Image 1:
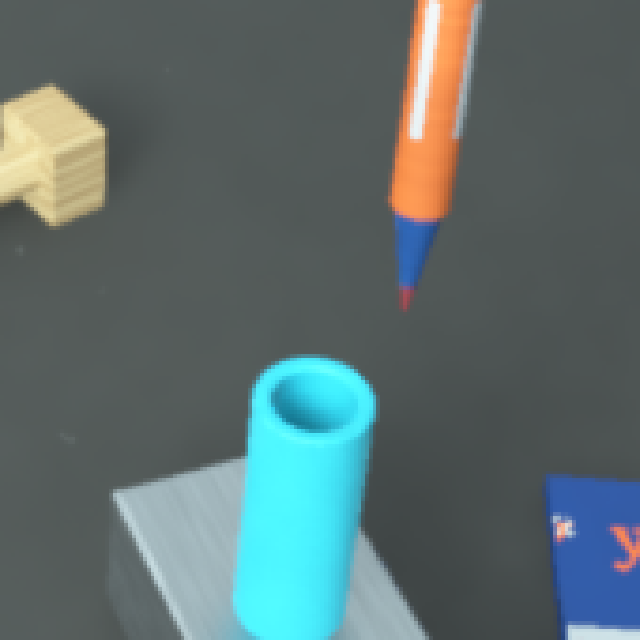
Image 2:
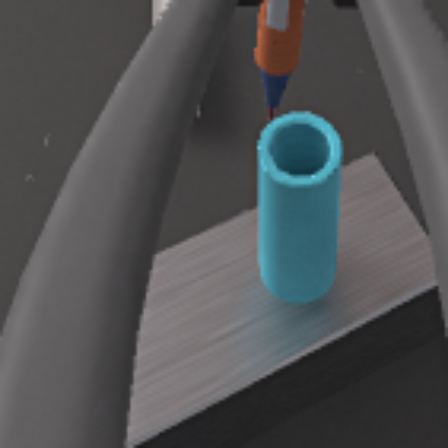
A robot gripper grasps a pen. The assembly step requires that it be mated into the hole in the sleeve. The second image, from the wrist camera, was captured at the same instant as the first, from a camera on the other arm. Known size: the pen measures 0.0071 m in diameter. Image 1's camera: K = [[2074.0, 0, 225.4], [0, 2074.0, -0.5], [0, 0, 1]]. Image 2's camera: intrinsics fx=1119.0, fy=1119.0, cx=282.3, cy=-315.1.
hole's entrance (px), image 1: [314, 398]
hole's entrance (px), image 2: [300, 147]
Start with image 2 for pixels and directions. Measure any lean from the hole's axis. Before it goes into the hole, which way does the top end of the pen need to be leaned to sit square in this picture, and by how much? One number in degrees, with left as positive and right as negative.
4°
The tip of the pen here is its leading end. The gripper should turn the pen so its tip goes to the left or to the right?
So the tip goes to the right.
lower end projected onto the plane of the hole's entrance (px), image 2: [271, 193]
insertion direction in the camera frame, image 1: [-0.06, 0.83, 0.55]
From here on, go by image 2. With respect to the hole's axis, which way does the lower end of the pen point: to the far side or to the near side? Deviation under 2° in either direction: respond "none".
none
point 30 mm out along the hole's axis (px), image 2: [302, 42]
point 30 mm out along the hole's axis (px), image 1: [335, 222]
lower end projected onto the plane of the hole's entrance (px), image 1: [385, 434]
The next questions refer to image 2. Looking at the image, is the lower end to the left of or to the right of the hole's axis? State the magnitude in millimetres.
left, 5 mm
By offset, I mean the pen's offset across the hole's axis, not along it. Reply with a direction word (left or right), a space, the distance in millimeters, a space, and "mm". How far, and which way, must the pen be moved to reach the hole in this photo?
right 5 mm
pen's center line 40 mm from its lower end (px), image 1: [445, 31]
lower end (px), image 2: [271, 118]
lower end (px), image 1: [404, 308]
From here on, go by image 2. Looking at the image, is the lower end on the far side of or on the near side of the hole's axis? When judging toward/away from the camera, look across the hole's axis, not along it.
near side
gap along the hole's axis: 22 mm
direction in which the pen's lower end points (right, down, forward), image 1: [-0.08, 0.87, 0.49]
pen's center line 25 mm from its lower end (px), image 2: [281, 20]
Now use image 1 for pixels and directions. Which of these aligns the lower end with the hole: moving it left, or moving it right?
left
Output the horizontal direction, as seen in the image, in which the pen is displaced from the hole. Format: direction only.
right
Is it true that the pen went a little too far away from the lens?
No
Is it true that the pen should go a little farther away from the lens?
Yes
